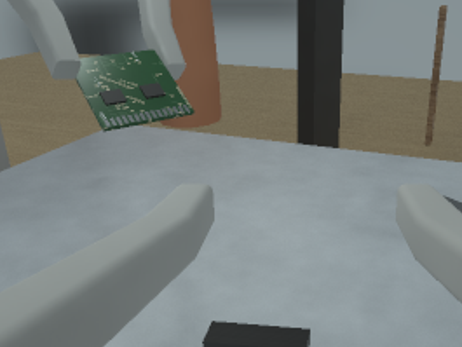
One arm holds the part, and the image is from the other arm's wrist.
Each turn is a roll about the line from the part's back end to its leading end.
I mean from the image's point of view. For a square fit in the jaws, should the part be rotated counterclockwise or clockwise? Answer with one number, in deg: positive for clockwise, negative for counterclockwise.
+11.4
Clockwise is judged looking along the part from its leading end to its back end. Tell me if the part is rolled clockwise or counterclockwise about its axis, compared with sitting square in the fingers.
Counterclockwise
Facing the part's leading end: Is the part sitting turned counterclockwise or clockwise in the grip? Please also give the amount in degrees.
11.4 deg counterclockwise
